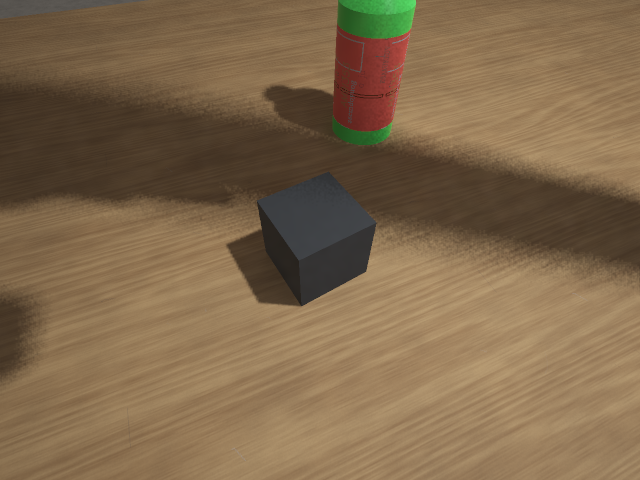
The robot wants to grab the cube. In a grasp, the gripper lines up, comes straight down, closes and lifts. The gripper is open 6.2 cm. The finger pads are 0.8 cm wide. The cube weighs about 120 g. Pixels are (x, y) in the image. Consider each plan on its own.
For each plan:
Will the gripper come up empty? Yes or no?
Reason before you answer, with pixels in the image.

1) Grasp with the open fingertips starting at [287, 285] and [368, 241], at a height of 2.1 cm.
Way in: clear.
The fingers overlap it by 3.1 cm from their tips.
Width at the pads: 5.1 cm
Once gripped, the pads press on it head-on.
Weight: about 120 g
Center of mass: [315, 238], 1.8 cm horizontally from the middle of where it's gripped
The pads can hold that.
Answer: No

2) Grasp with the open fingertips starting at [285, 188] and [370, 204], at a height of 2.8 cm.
Way in: clear.
The fingers overlap it by 2.4 cm from their tips.
They meet a corner or a slope.
That's too steep for friction to hold.
Answer: Yes

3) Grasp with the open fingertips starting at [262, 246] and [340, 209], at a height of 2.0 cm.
Way in: clear.
The fingers overlap it by 3.1 cm from their tips.
Width at the pads: 5.1 cm
Once gripped, the pads press on it head-on.
Weight: about 120 g
Center of mass: [315, 238], 1.7 cm horizontally from the middle of where it's gripped
The pads can hold that.
Answer: No

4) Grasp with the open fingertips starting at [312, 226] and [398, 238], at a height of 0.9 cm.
Way in: a finger hits the cube at [308, 187].
Answer: Yes

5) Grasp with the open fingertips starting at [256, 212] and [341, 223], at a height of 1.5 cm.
Way in: a finger hits the cube at [344, 189].
Answer: Yes

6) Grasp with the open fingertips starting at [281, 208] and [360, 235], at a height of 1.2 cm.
Way in: clear.
The fingers overlap it by 3.9 cm from their tips.
They meet a corner or a slope.
That's too steep for friction to hold.
Answer: Yes

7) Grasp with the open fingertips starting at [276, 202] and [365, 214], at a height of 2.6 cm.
Way in: clear.
The fingers overlap it by 2.6 cm from their tips.
They meet a corner or a slope.
That's too steep for friction to hold.
Answer: Yes

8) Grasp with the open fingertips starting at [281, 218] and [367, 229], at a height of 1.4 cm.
Way in: clear.
The fingers overlap it by 3.7 cm from their tips.
They meet a corner or a slope.
That's too steep for friction to hold.
Answer: Yes
